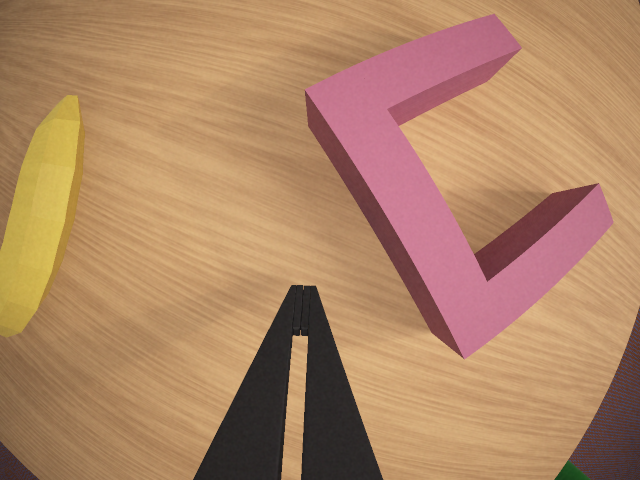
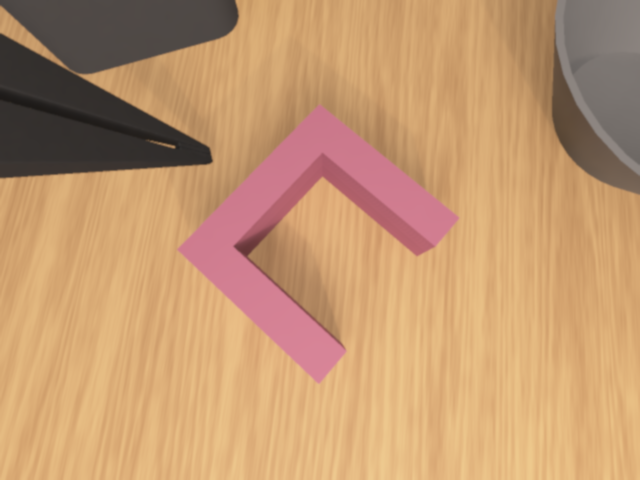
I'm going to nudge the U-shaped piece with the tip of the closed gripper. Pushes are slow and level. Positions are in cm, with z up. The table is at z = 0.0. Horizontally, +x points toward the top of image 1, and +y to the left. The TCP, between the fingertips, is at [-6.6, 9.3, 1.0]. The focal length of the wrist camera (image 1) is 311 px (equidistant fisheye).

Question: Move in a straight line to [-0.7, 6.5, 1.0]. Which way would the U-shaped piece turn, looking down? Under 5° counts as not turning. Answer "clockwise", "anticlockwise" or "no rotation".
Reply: clockwise

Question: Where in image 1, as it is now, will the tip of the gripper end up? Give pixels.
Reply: [382, 127]

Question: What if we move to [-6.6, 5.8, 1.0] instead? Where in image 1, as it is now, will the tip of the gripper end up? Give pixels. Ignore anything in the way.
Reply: [402, 287]

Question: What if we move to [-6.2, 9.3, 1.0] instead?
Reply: [303, 279]

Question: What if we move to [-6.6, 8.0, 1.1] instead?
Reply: [341, 289]
